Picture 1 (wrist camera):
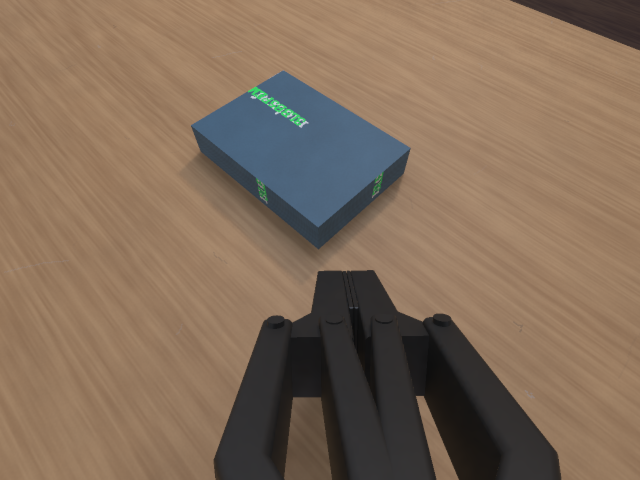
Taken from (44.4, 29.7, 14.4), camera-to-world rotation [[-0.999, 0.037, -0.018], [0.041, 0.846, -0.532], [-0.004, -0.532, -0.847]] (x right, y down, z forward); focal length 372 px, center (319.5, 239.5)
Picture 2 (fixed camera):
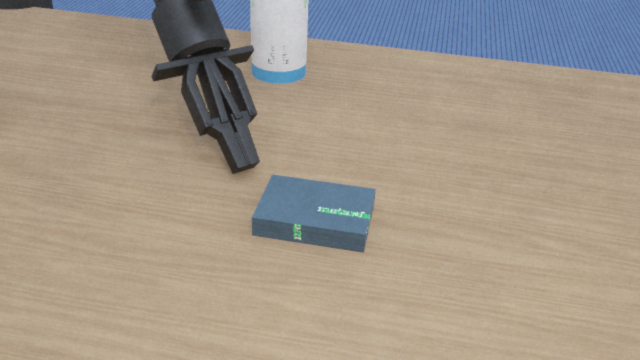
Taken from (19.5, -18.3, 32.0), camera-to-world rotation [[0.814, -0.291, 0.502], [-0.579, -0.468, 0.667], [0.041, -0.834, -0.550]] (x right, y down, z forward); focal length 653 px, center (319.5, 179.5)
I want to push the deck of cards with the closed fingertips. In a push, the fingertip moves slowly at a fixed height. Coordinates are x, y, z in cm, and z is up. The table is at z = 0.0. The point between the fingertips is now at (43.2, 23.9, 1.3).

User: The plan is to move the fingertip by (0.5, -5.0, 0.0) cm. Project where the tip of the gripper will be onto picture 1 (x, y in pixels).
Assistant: (326, 191)

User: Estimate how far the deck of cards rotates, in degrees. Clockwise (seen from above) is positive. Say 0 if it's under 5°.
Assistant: 0

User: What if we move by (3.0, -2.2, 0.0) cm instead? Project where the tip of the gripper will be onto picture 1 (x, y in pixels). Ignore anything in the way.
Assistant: (269, 246)
